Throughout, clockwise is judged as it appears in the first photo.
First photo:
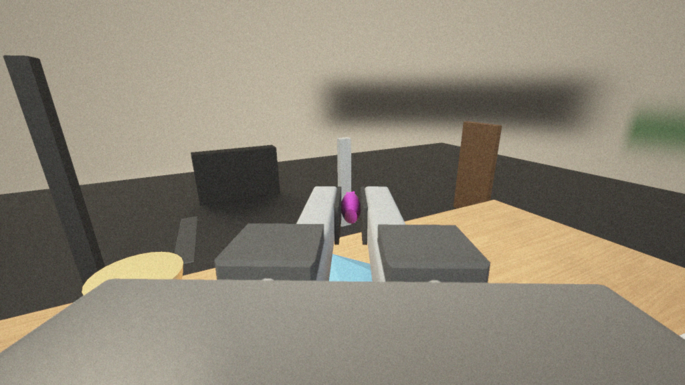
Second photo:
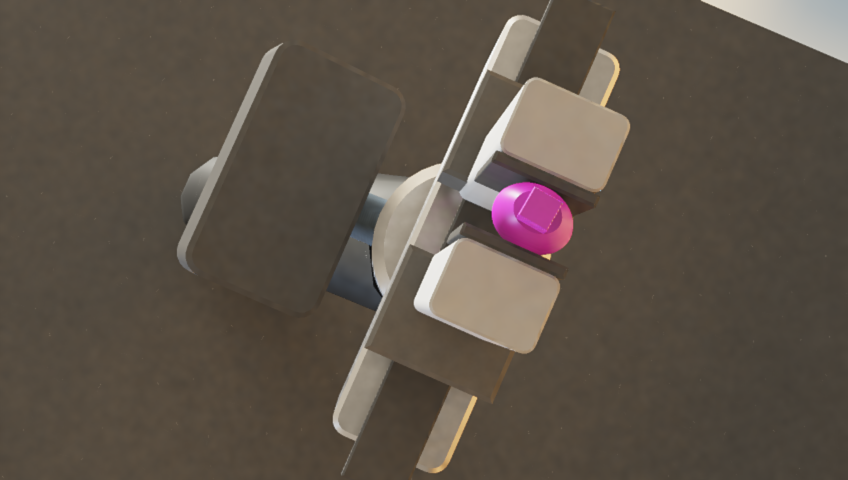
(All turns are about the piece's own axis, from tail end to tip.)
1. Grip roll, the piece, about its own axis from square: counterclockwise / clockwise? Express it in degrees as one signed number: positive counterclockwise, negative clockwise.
6
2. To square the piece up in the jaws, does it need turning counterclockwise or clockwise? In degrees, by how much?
Clockwise, 6°
